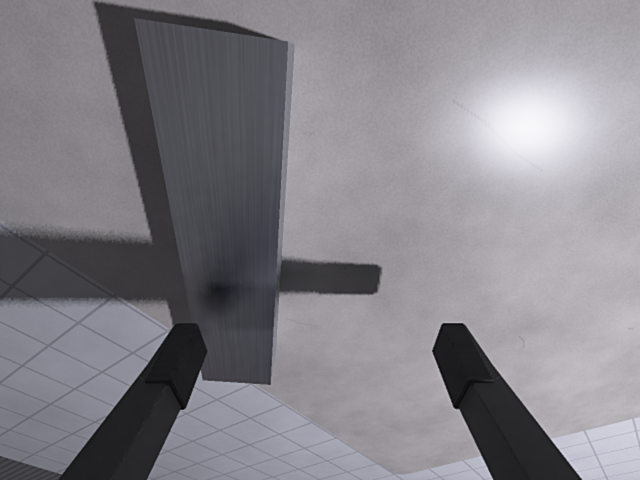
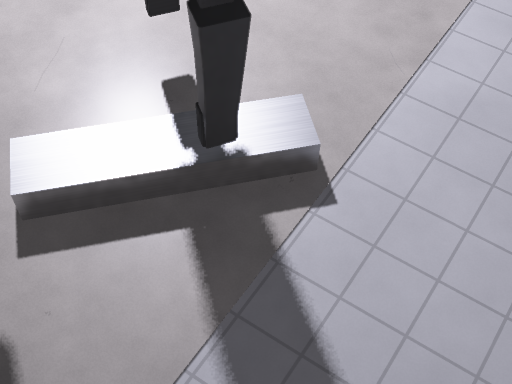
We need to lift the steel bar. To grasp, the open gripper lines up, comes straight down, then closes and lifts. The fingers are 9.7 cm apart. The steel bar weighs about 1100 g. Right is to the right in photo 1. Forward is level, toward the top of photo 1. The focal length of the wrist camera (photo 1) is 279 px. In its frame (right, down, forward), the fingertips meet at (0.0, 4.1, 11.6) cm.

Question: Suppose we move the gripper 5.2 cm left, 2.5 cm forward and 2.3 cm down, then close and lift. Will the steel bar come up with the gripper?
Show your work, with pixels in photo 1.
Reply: Open fingertips: (89, 257) and (311, 257)
Their height above the table: 1.2 cm
Way in: clear.
The fingers overlap it by 1.1 cm from their tips.
Width at the pads: 3.8 cm
Once gripped, the pads press on it head-on.
Weight: about 1100 g
Center of mass: (236, 257), 0.1 cm horizontally from the middle of where it's gripped
The pads can hold that.
Answer: Yes

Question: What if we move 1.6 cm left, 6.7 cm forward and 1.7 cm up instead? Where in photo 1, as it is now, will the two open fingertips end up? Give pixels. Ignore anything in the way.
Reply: (43, 215) and (455, 215)
